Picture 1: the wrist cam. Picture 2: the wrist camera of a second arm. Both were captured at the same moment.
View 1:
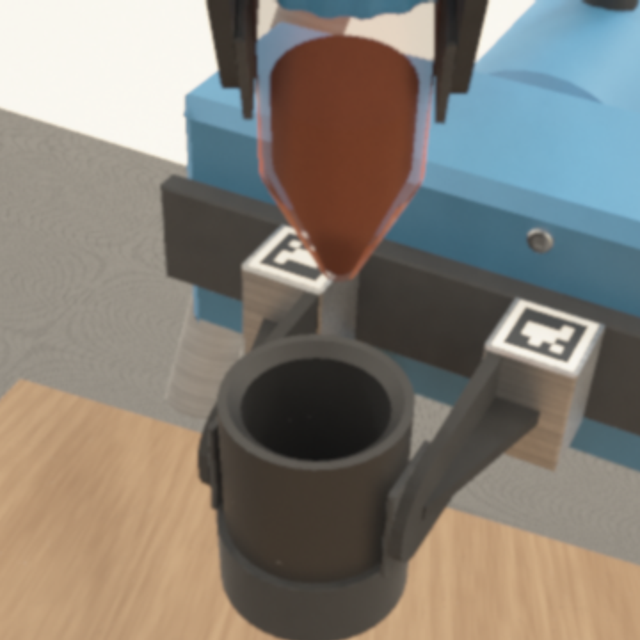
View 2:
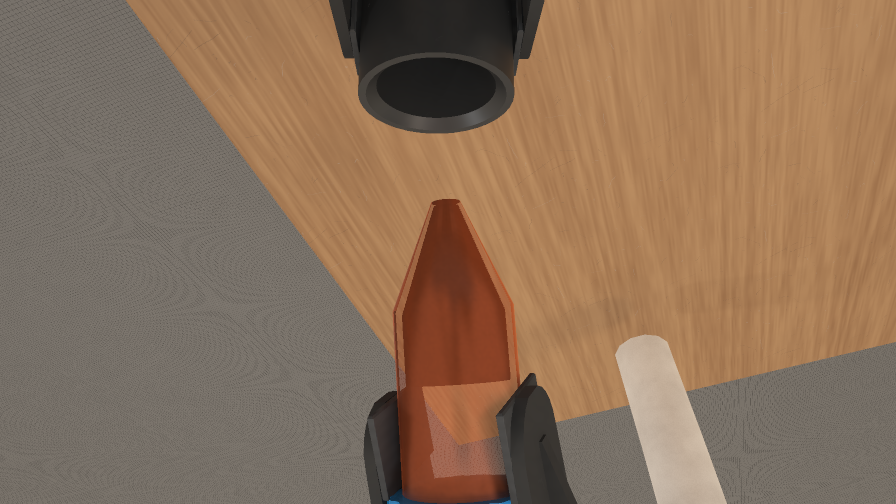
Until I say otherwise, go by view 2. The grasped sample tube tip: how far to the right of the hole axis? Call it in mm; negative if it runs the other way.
+1.8
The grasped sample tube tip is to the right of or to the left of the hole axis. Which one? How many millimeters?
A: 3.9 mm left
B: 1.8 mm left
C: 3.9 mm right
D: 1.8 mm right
D
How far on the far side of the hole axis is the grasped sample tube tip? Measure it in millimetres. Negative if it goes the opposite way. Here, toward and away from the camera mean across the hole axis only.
-3.3
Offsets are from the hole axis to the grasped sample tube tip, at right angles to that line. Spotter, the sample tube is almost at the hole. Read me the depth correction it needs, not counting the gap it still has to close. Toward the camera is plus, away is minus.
-3.3 mm
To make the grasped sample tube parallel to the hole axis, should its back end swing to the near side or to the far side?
Near side
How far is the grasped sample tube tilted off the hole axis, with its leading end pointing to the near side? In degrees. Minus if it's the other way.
+8
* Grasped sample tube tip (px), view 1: x=339, y=268
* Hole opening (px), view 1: x=316, y=398
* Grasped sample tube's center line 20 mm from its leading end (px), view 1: x=342, y=160
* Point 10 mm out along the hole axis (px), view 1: x=316, y=349
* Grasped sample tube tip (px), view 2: x=445, y=202
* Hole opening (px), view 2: x=436, y=97
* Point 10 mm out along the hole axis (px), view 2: x=435, y=143
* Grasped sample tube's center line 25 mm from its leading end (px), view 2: x=455, y=340
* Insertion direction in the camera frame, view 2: [0.00, -0.95, 0.31]
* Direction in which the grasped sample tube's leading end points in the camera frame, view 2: [-0.07, -0.98, 0.16]
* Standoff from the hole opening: 23.6 mm
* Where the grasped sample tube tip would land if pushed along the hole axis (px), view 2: x=445, y=88
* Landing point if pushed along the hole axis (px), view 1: x=335, y=389
